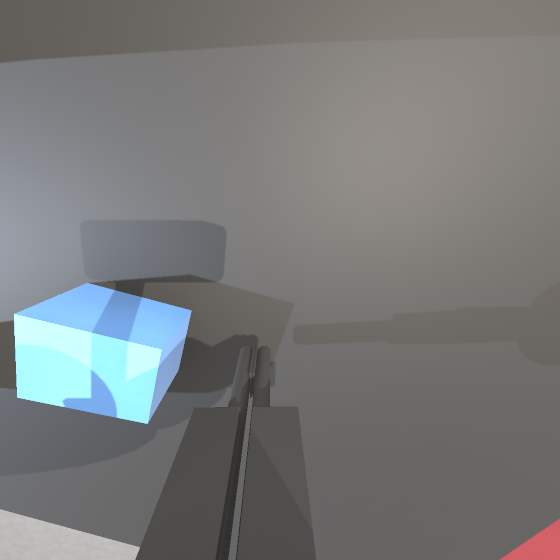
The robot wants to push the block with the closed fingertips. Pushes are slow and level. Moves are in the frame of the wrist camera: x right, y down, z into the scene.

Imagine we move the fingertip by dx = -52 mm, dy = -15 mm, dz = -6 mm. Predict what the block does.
It slides, and turns counterclockwise by about 15° (seen from above).

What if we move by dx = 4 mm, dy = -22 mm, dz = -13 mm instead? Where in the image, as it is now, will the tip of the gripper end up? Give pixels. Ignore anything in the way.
(260, 321)

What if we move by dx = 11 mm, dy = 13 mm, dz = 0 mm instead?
(274, 377)

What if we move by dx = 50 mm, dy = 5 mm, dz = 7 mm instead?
(338, 360)
